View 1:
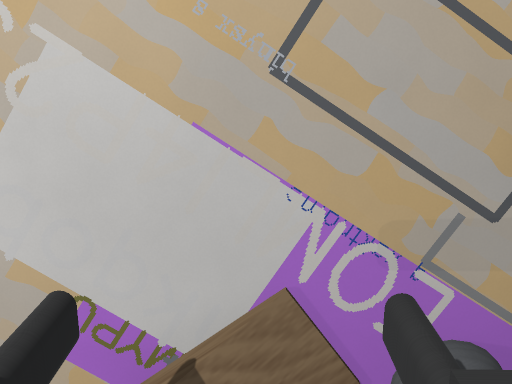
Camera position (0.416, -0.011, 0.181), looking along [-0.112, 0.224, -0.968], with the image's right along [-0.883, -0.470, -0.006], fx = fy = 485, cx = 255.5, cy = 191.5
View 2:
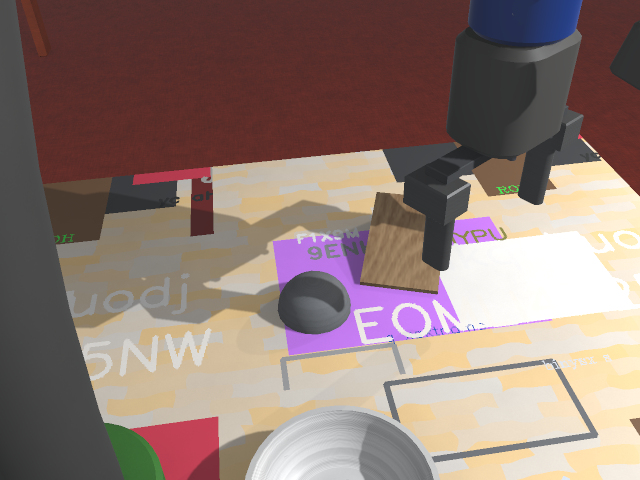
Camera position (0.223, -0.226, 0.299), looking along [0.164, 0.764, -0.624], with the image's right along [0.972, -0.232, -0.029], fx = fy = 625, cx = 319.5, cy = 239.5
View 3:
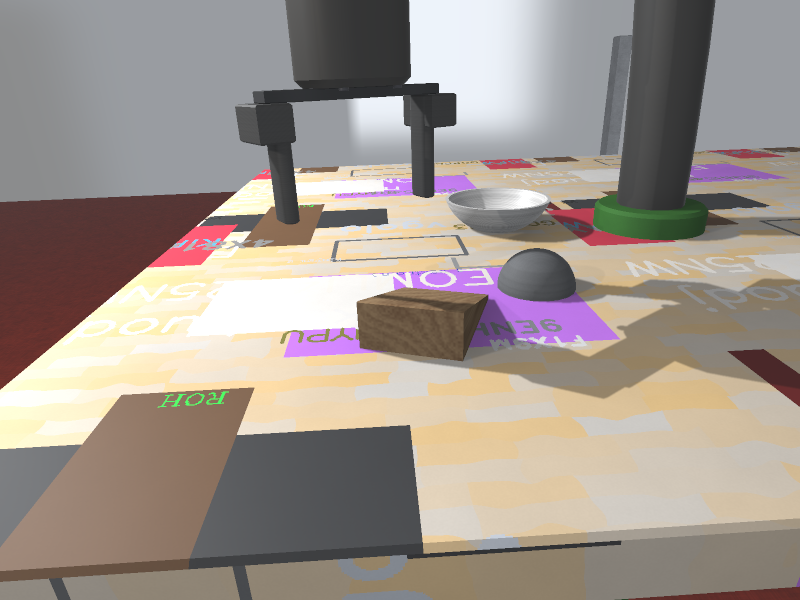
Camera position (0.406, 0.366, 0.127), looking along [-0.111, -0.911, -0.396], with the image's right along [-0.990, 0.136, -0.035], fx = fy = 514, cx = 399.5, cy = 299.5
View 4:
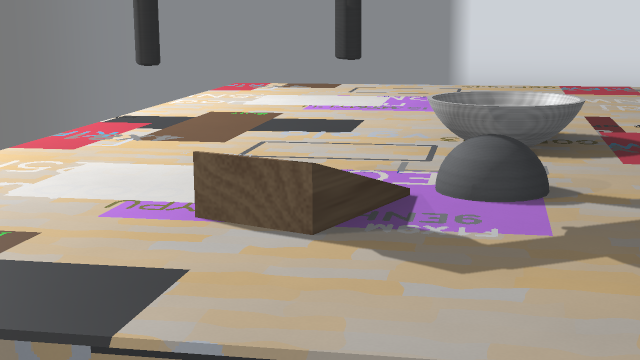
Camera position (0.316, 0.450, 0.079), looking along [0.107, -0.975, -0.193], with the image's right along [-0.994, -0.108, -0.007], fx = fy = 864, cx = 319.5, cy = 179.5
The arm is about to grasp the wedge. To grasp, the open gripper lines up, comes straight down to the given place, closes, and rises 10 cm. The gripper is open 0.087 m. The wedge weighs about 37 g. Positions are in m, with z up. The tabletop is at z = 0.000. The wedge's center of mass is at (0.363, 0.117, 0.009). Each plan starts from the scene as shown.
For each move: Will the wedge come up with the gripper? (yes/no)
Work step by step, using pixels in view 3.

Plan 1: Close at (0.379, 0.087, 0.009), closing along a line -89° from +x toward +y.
Open fingertips: (380, 272) and (400, 329)
Their height above the table: 0.009 m
Way in: a finger hits the wedge at (384, 305).
Answer: no

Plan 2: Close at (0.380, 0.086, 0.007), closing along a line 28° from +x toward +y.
Open fingertips: (322, 319) and (444, 281)
Their height above the table: 0.007 m
Way in: clear.
The fingers overlap it by 0.009 m from their tips.
They meet a corner or a slope.
That's too steep for friction to hold.
Answer: no
